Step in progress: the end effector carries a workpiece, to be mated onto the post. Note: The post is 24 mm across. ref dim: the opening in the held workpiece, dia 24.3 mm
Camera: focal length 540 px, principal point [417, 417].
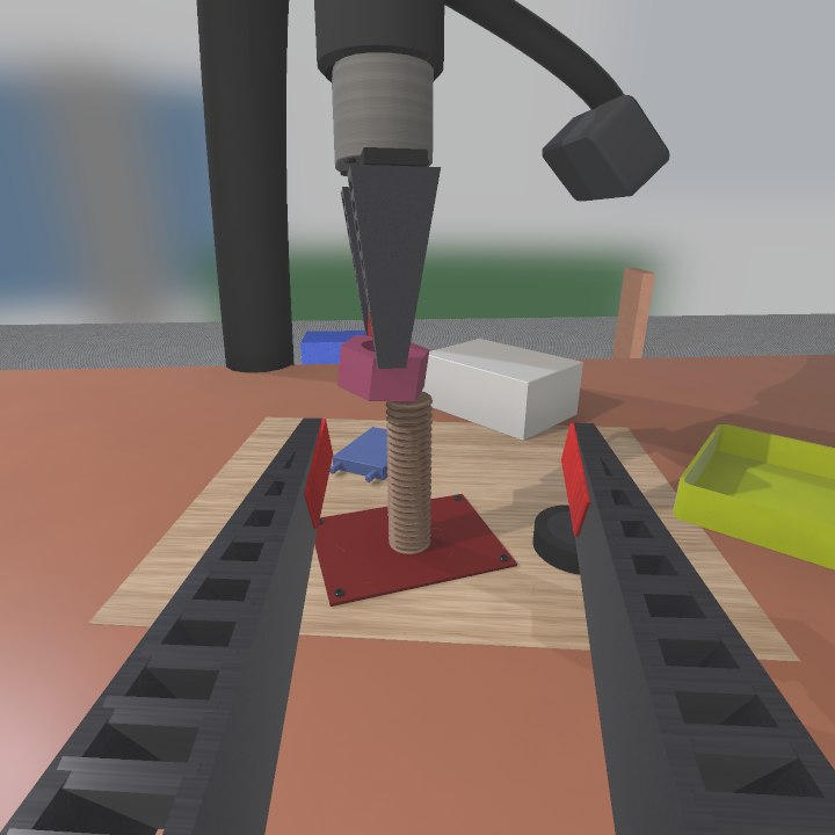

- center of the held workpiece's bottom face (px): [381, 387]
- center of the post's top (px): [409, 396]
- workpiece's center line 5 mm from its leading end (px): [382, 377]
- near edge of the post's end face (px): [409, 404]
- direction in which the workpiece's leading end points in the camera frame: [-0.13, 0.92, 0.38]
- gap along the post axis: 6.0 mm
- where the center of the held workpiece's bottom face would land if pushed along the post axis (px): [382, 398]
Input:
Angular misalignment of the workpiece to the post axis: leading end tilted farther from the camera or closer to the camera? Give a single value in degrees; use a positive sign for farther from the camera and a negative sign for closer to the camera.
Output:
0.4
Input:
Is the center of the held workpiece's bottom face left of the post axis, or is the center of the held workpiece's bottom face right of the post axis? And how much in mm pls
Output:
13.5 mm left
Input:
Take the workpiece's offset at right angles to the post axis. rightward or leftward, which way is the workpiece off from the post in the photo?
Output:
leftward
